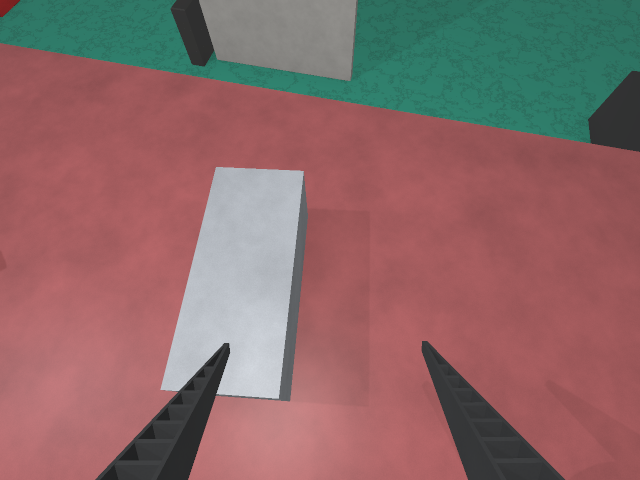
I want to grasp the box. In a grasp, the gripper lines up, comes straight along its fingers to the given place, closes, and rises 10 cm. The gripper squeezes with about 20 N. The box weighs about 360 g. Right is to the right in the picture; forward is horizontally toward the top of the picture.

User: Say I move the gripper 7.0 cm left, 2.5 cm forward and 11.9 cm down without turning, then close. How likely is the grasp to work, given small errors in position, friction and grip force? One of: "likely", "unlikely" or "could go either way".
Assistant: likely

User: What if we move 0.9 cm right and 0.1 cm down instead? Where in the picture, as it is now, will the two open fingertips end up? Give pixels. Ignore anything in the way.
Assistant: [246, 347] and [437, 346]

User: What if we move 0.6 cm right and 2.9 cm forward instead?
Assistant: [245, 293] and [424, 291]

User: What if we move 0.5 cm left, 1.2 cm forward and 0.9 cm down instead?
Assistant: [228, 328] and [407, 326]

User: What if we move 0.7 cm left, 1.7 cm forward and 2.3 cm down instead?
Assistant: [230, 324] and [396, 322]

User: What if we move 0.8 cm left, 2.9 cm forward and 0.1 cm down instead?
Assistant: [222, 294] and [400, 292]

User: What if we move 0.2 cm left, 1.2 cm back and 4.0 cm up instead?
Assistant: [196, 363] and [445, 361]

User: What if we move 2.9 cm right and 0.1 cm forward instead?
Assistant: [285, 344] and [477, 342]

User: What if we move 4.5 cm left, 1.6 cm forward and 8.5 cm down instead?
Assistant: [200, 343] and [332, 342]
